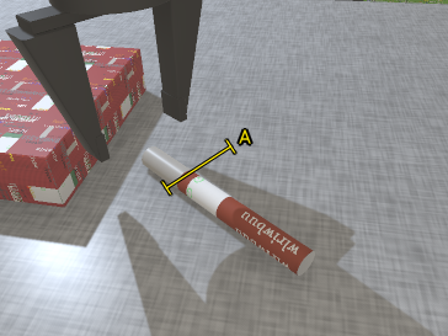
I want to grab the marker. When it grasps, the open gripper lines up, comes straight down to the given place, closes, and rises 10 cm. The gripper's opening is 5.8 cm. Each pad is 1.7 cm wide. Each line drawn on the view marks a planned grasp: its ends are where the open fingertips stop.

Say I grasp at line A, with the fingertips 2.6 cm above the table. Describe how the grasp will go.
The fingers miss it, and close on air.
